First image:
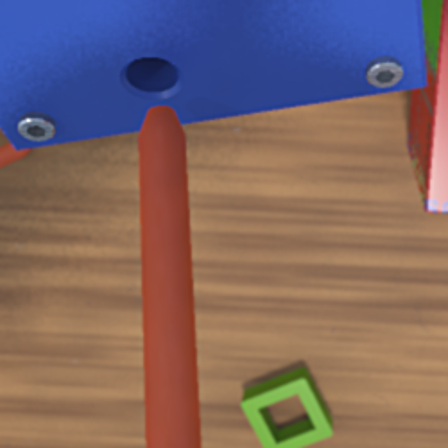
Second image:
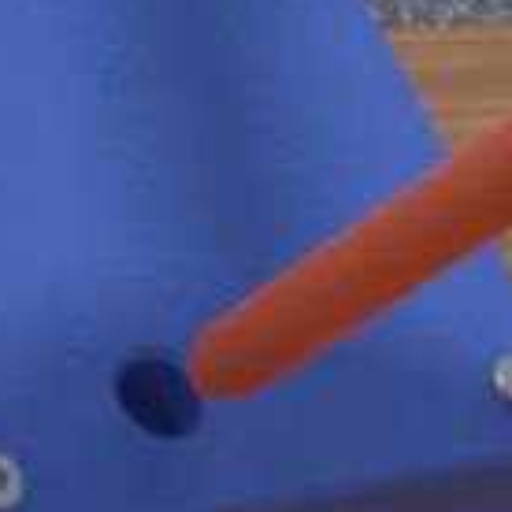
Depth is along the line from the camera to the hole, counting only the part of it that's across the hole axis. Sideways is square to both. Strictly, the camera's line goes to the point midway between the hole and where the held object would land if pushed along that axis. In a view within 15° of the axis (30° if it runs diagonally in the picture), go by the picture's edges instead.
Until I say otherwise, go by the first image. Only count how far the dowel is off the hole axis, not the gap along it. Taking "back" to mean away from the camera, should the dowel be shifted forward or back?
forward
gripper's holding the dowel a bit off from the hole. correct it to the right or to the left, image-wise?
to the left
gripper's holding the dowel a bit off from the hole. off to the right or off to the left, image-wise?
to the right
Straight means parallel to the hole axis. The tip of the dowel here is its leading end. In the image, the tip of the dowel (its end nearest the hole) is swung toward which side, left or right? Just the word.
left
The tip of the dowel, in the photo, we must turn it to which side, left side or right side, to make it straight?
right
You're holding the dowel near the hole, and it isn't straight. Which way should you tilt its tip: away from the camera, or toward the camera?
away
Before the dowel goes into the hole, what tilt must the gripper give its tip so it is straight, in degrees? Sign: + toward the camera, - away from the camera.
-13°
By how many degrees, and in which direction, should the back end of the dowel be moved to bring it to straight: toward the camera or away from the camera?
13°, toward the camera
